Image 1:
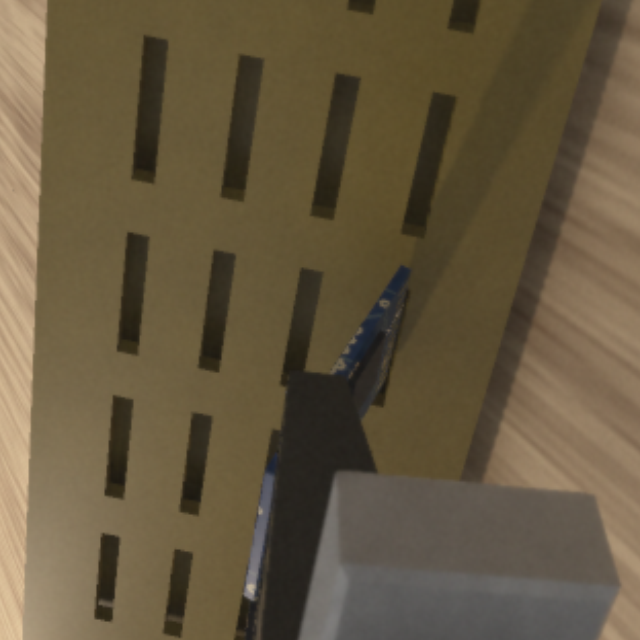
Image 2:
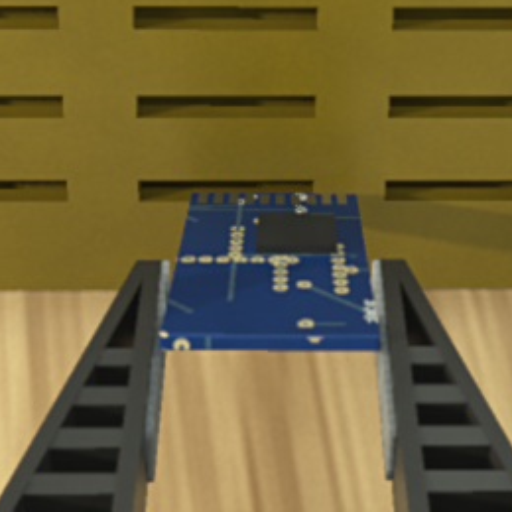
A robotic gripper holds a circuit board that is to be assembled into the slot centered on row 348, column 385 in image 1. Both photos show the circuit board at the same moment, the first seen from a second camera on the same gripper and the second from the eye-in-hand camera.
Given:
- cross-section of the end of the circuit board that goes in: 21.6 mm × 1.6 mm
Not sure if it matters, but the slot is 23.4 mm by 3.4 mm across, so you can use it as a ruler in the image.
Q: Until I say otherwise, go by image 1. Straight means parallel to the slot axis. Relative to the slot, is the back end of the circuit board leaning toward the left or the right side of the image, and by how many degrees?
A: Toward the left side, 19 degrees
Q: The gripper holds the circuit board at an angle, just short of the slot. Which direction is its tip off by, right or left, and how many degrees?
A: Right, 19 degrees
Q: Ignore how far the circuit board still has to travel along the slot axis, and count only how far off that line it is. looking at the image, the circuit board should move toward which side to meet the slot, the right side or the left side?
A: the left side
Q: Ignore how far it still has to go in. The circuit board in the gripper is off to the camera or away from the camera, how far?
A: To the camera, 6 mm.
